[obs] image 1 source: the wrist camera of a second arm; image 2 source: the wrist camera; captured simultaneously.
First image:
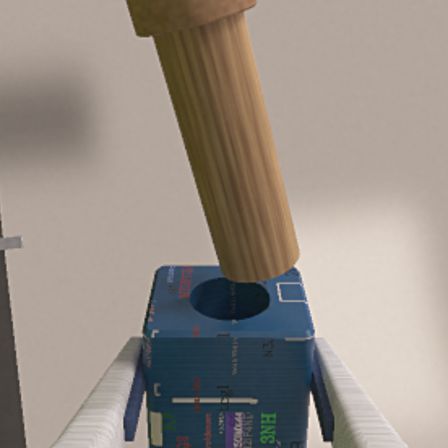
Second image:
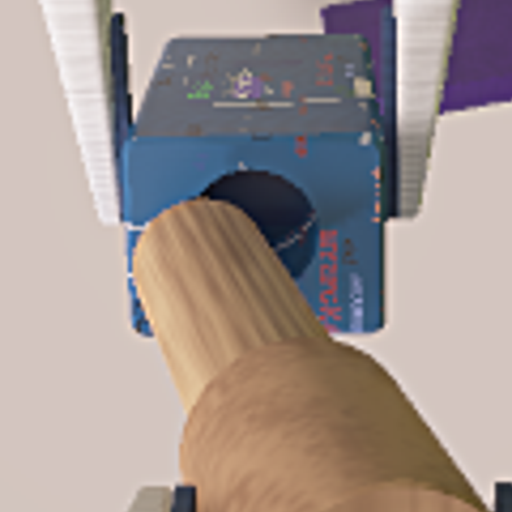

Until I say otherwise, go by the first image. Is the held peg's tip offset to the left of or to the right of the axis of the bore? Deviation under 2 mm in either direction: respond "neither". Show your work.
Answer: Tip at (260, 260), bore at (229, 297)
Gap along the axis ≈ 10.6 mm
Pushed straight in, it lands at (258, 295)
Its miss has a component of 29.2 px right
Scale that way ≈ 3.77 px/mm
Offset = 29.2 / 3.77 = 7.7 mm
Answer: right

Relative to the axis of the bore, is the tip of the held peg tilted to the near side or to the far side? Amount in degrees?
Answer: far side, 1 degree

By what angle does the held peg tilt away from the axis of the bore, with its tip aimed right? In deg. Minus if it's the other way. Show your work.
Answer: Tip at (260, 260)
50 mm back along its center line: (210, 73)
If it were straight, that would be at (265, 65)
The difference has a component of 54.8 px left
At about 4.37 px/mm, that's 54.8 / 4.37 = 12.5 mm
Its tail end leans asin(12.5 / 50) = 14° that way, so its tip points right
Answer: 14

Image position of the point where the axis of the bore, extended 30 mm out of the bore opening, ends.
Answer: (230, 191)

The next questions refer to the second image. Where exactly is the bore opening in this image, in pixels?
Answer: (252, 232)

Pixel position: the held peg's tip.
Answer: (199, 263)

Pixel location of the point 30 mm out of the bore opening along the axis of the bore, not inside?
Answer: (244, 305)

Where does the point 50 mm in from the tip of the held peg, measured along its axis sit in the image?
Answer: (272, 401)

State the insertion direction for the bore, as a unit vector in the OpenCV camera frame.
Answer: [0.04, -0.30, 0.95]

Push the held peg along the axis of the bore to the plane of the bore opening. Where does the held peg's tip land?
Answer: (204, 239)
